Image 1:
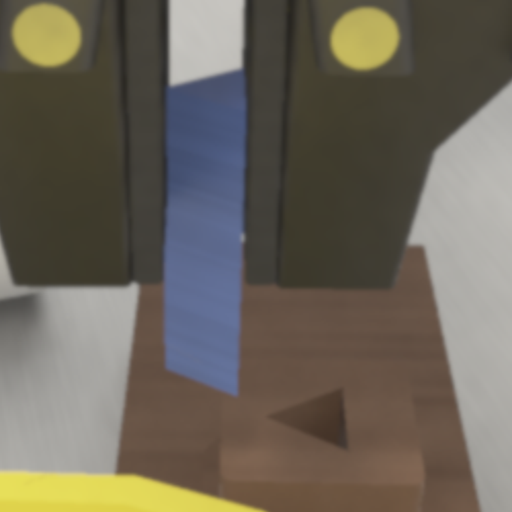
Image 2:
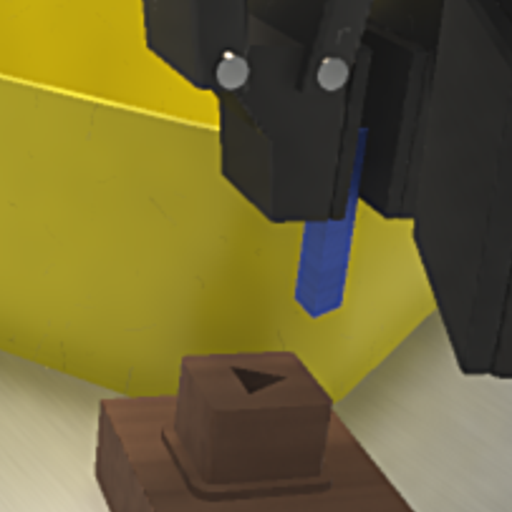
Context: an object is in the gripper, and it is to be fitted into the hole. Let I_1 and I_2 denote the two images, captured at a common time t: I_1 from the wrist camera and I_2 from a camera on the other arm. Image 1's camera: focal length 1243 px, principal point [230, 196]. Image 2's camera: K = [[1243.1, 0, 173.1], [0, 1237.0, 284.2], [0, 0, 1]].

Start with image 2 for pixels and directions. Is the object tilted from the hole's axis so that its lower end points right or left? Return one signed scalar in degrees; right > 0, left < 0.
0

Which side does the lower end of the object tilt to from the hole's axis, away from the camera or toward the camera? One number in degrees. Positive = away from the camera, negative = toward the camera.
0

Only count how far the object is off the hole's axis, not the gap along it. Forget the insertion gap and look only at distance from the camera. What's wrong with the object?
Too far from the camera.

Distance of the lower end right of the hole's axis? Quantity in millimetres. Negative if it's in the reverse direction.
8.1

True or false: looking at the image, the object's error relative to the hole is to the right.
True
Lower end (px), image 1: [212, 368]
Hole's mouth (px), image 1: [318, 417]
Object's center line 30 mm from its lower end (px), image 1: [217, 93]
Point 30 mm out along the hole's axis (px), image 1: [336, 171]
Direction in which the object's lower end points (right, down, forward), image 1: [-0.02, 0.84, 0.54]
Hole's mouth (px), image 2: [255, 379]
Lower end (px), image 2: [316, 307]
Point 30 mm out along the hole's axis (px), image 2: [279, 206]
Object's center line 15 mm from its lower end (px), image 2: [328, 222]
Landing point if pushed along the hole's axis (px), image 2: [307, 362]
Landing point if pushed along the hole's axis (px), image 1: [211, 446]
